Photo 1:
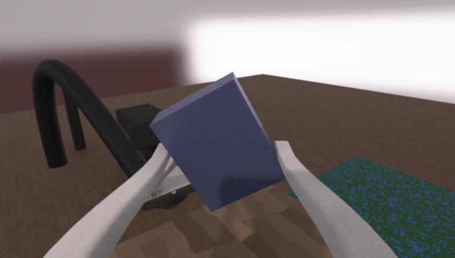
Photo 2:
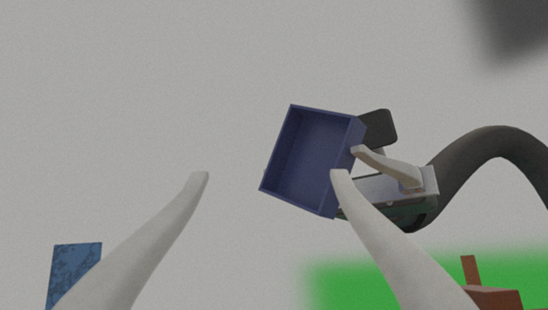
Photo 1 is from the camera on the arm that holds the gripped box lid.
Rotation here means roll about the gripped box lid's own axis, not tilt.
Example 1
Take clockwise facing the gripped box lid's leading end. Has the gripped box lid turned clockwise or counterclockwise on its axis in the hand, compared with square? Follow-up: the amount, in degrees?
Clockwise, 28 degrees

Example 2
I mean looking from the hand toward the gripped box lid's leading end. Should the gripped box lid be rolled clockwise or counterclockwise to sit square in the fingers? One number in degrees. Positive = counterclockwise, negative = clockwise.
-28
